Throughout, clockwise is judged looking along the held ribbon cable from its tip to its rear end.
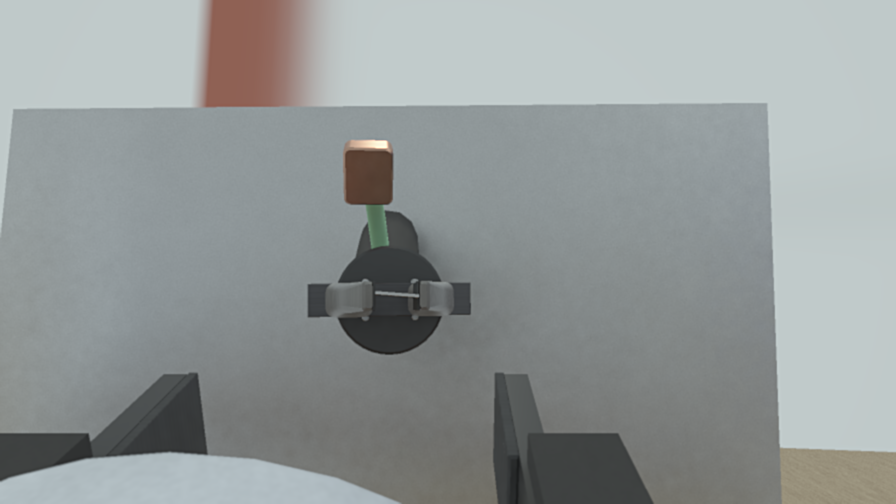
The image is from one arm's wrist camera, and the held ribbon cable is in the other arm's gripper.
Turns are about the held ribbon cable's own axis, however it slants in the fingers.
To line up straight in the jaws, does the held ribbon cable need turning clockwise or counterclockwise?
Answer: counterclockwise
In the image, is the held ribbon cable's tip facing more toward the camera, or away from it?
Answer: toward
